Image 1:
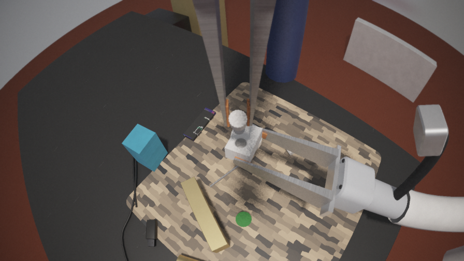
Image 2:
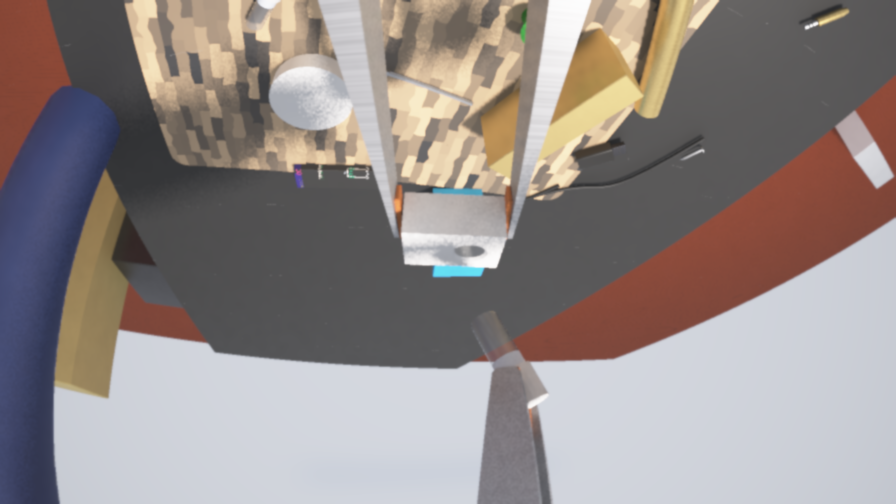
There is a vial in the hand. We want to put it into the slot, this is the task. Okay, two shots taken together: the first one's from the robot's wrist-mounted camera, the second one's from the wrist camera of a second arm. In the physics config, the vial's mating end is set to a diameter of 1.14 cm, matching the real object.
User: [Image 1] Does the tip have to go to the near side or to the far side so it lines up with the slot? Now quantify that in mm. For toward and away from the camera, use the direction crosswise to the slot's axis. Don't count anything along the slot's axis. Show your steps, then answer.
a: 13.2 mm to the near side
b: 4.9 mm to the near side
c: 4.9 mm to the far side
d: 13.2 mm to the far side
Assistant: Image 1: tip at [239, 128], slot at [240, 142]
Image 2: tip at [482, 318], slot at [469, 253]
Let g be the gap along the axis, d the offset away from image 1's camera, and s the offset to the right in image 1
s ≈ -1.5 mm
In image 1 it looks 12.6 mm out along the axis: 0.59 g + 0.81 d = 12.6
In image 2 it looks 25.2 mm out along the axis: 0.9 g + 0.14 d - 0.42 s = 25.2
Solving: g = 28.1 mm, d = -4.9 mm
=> c
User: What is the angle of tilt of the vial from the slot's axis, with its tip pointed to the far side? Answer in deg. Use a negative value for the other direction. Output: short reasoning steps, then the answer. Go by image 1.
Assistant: If it were straight, the vial would be seen about 40° from end-on
It's seen about 12° from end-on
Its tail end leans 40 - 12 = 28° to the near side, so its tip points to the far side
=> +28
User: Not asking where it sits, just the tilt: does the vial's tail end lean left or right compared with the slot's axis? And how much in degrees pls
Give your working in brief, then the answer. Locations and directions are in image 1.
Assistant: Tip at [239, 128]
30 mm back along its center line: [238, 121]
If it were straight, that would be at [238, 106]
The difference has a component of 0.6 px left
At about 1.22 px/mm, that's 0.6 / 1.22 = 0.5 mm
Its tail end leans asin(0.5 / 30) = 1° that way, so its tip points right
=> left, 1 degree
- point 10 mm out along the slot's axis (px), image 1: [240, 136]
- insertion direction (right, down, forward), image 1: [0.04, 0.63, 0.77]
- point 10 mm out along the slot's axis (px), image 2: [469, 276]
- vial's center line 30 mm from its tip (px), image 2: [520, 385]
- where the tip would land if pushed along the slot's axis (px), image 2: [482, 253]
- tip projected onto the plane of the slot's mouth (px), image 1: [239, 146]
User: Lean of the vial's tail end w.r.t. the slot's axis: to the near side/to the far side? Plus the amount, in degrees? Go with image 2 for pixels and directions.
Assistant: near side, 8 degrees
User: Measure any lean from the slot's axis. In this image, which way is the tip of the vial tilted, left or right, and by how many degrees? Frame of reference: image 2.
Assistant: Left, 27 degrees
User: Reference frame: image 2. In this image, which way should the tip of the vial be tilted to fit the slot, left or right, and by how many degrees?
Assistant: Right, 27 degrees
